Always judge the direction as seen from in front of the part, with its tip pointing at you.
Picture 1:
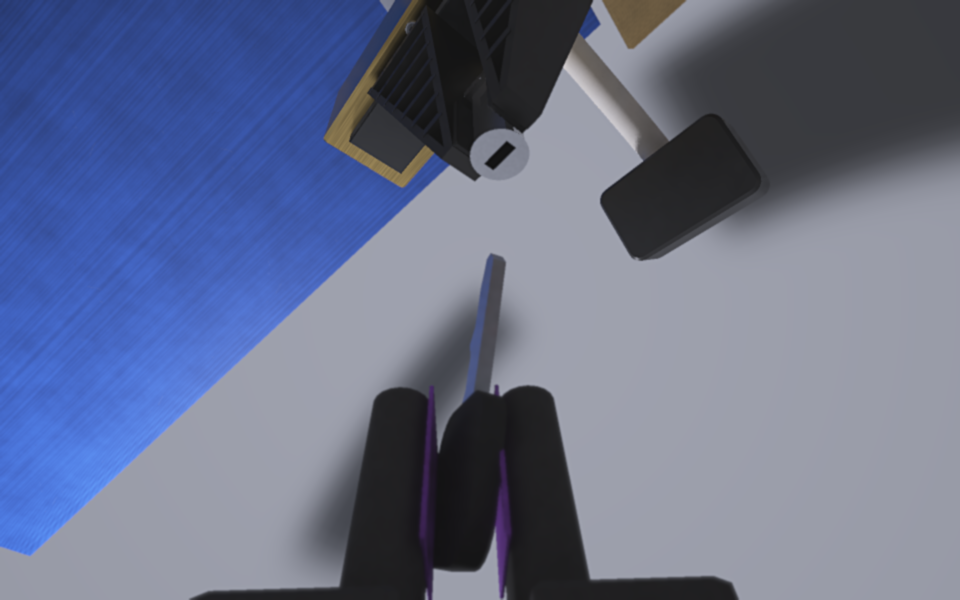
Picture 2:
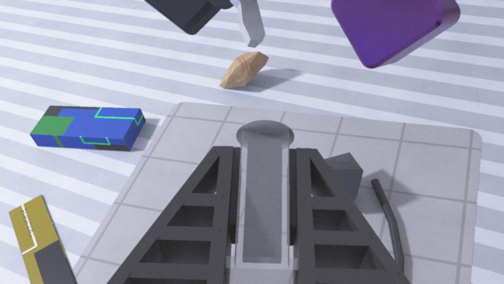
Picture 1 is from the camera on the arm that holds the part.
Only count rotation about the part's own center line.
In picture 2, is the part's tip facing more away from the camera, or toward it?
toward
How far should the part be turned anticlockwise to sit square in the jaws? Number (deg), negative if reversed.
-17
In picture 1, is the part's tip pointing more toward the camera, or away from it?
away
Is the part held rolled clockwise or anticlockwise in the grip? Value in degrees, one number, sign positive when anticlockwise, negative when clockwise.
+17
